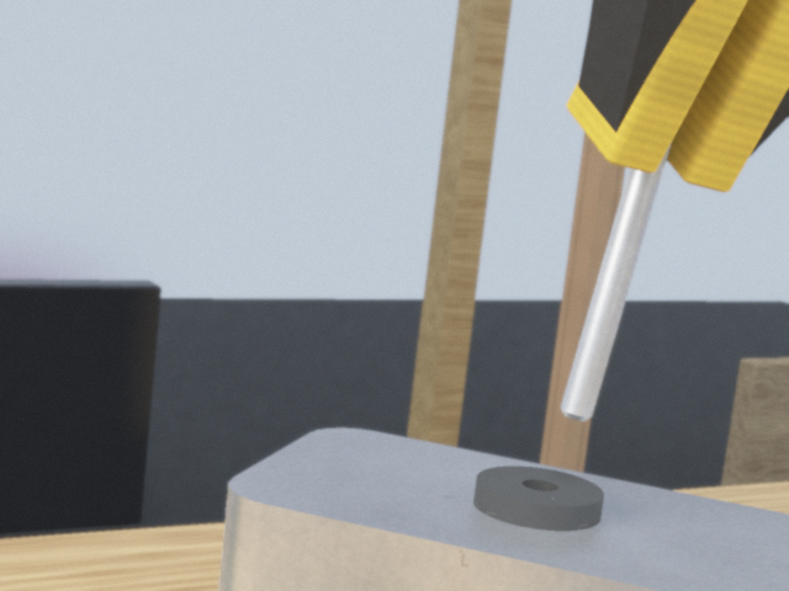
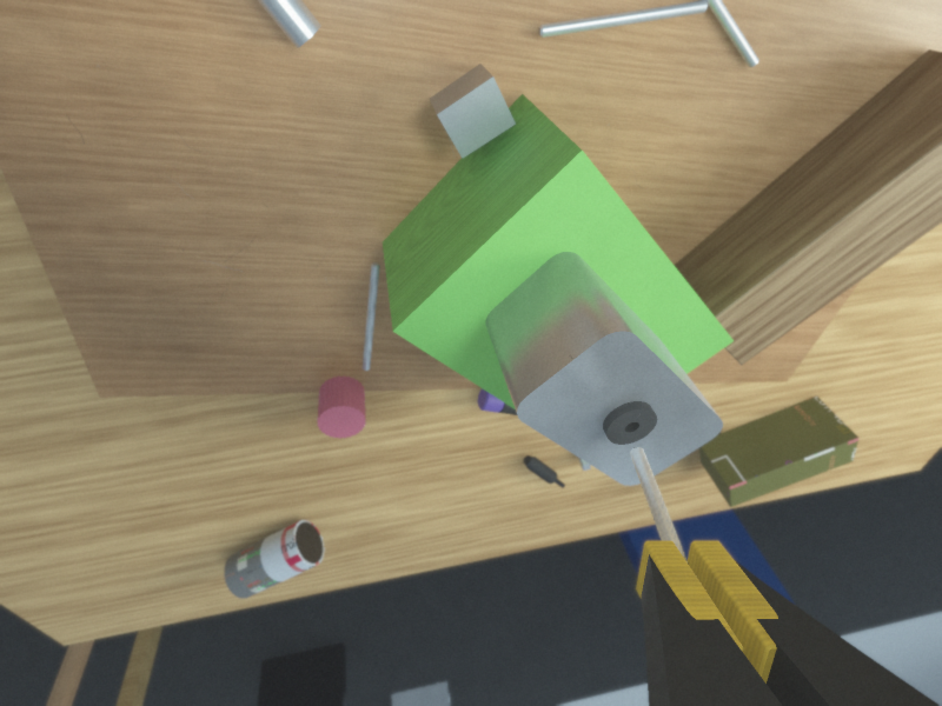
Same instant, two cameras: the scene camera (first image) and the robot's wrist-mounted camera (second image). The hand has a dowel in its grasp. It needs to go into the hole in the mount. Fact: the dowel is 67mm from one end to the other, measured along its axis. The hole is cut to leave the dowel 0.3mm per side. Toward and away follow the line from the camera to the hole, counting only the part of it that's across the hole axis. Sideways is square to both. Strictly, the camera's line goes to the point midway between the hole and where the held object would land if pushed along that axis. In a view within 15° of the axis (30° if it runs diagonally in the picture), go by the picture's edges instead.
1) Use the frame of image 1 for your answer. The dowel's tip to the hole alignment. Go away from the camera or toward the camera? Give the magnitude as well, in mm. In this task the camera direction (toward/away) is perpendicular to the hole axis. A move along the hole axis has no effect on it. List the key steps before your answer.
Image 1: leading end at [574, 417], hole at [540, 485]
Image 2: leading end at [636, 450], hole at [632, 427]
Let g be the gap along the axis, d the offset away from image 1's camera, and s the offset to the right in image 1
s ≈ 3.4 mm
In image 1 it looks 9.8 mm out along the axis: 0.96 g + 0.28 d = 9.8
In image 2 it looks -2.4 mm across the axis (right is positive): -0.91 d - 0.42 s = -2.4
Solving: g = 9.9 mm, d = 1.1 mm
=> Toward, 1.1 mm
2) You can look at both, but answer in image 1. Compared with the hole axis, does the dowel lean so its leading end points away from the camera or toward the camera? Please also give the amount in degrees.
Toward, 4°
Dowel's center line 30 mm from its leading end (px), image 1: [635, 205]
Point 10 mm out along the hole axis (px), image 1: [549, 415]
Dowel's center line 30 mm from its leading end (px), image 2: [668, 536]
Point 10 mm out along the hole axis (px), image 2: [645, 450]
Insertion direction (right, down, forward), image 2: [-0.19, -0.64, 0.75]
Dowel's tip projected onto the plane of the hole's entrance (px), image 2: [623, 426]
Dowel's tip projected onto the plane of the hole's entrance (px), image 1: [565, 486]
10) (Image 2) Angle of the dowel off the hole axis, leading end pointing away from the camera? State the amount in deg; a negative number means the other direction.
+6
